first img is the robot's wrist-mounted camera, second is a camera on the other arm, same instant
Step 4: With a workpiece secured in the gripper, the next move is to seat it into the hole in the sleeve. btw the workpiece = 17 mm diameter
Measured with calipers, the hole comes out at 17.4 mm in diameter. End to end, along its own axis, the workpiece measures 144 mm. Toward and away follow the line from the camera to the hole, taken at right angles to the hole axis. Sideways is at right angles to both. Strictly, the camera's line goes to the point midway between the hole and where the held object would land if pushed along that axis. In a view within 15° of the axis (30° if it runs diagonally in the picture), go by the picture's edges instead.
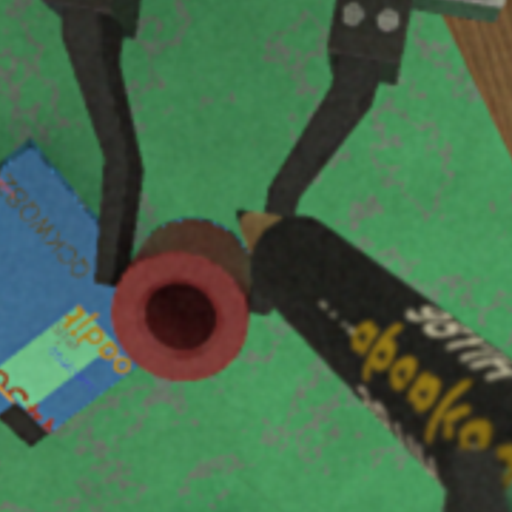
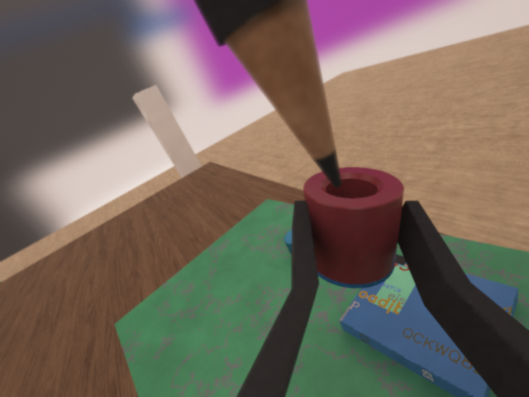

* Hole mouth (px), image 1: [179, 319]
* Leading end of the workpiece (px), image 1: [239, 213]
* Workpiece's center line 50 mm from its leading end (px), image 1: [328, 291]
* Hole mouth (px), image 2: [351, 184]
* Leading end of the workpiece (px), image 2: [338, 185]
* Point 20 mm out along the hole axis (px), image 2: [352, 126]
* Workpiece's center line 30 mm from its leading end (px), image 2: [274, 42]
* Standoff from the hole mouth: 15 mm
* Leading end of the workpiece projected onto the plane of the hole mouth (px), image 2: [338, 243]
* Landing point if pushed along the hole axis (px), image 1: [244, 195]
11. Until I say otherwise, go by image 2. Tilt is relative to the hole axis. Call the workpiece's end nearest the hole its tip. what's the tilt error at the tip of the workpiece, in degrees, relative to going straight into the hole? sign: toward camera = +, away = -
-7°
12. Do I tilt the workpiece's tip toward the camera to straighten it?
Yes.
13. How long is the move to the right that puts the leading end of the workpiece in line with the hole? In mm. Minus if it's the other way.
3
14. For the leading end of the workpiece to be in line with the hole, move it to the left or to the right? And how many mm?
Right, 3 mm
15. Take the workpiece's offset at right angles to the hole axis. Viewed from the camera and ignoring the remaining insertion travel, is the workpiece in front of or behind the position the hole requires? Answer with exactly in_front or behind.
in_front
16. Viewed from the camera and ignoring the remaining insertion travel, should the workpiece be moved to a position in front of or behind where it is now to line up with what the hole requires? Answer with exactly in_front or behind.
behind
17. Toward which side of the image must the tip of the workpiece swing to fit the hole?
Left
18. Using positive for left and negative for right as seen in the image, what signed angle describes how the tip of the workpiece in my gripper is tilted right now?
-20°
